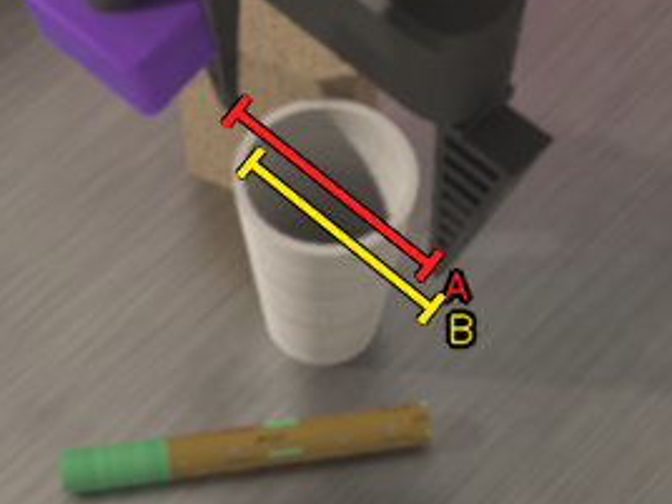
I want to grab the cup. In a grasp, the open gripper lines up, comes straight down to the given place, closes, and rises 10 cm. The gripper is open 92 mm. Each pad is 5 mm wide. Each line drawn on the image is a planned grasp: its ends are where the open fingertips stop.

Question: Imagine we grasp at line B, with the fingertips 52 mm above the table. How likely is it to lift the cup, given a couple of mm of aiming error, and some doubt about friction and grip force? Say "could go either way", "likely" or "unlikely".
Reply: likely
